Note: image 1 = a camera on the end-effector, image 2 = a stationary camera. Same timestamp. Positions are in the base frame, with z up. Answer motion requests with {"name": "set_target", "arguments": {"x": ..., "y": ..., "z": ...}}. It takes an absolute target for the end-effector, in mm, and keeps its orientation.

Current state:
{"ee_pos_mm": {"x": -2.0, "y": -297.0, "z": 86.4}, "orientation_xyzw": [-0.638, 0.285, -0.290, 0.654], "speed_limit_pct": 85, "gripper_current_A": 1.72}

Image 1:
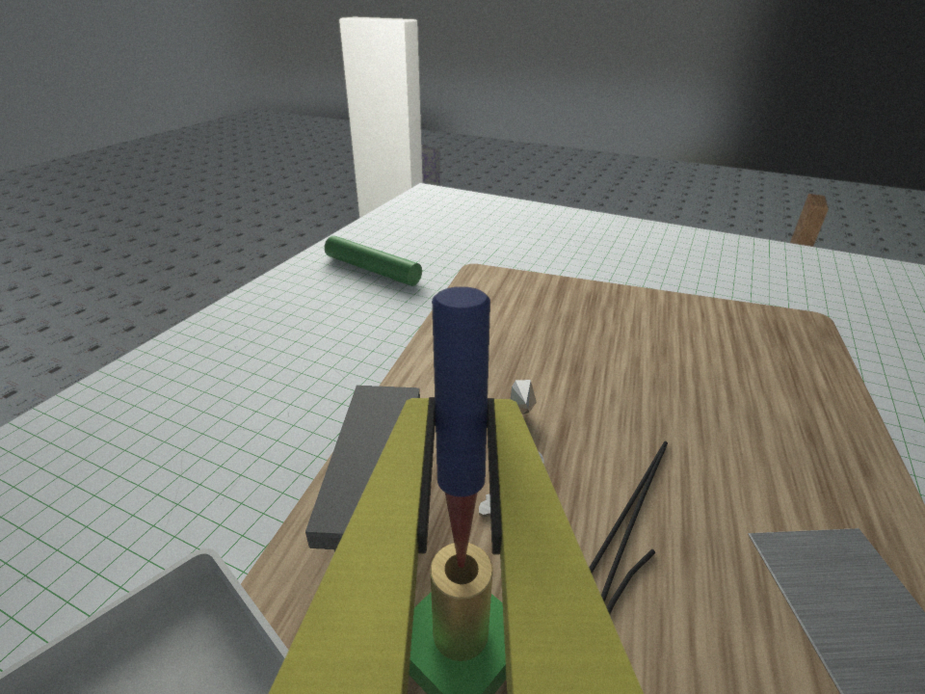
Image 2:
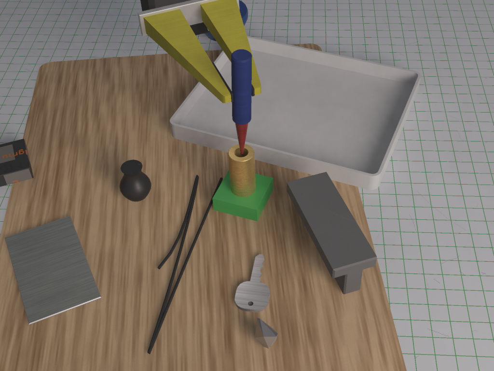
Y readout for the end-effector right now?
-297.0 mm
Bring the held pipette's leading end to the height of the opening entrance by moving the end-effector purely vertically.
{"name": "set_target", "arguments": {"x": -2.0, "y": -297.0, "z": 86.2}}
